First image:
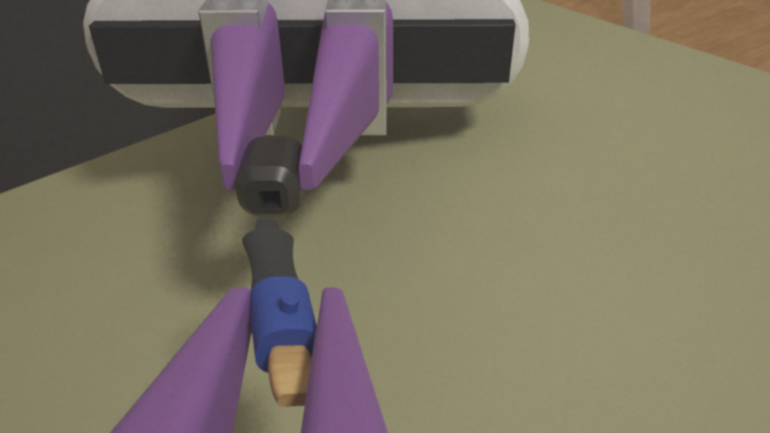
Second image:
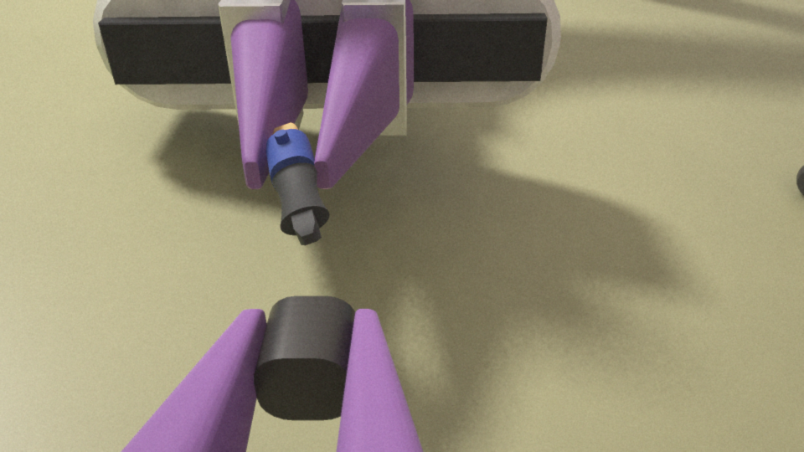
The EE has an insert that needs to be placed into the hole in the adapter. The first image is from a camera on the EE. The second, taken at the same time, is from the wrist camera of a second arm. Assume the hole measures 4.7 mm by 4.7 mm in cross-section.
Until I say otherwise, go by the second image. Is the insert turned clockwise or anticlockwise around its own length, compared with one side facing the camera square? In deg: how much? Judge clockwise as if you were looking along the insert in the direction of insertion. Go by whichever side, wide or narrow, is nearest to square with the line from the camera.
8 degrees clockwise

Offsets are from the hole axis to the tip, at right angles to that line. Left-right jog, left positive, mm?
-3 mm

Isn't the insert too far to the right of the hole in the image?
No

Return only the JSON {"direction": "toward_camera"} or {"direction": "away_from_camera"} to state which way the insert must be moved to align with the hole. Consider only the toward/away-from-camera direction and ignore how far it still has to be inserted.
{"direction": "away_from_camera"}

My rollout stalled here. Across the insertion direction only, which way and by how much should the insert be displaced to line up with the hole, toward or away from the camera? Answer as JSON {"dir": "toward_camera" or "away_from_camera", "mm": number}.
{"dir": "away_from_camera", "mm": 5}

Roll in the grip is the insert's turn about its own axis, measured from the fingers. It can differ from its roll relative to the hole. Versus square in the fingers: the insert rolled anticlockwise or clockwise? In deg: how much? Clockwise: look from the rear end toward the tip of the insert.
13 degrees clockwise

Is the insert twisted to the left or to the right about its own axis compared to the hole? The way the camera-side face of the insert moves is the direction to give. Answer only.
left

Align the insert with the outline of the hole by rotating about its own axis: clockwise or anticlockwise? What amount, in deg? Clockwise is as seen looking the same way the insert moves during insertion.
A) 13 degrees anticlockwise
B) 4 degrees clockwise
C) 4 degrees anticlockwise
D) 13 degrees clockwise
A

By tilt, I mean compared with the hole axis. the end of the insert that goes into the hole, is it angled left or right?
right
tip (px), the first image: (265, 223)
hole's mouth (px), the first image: (270, 199)
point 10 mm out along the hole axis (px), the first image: (263, 226)
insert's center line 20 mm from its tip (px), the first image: (276, 287)
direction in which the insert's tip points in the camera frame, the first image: [-0.25, -0.55, 0.80]
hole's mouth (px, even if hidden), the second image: (311, 320)
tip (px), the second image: (309, 239)
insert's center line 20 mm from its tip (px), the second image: (296, 183)
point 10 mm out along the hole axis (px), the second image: (318, 282)
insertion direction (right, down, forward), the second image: [-0.01, 0.57, -0.82]
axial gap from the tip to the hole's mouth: 16 mm
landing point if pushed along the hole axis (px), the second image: (296, 296)
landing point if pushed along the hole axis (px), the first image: (276, 179)

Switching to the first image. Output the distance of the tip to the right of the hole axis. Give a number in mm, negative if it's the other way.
0

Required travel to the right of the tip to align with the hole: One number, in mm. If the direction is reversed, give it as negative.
0
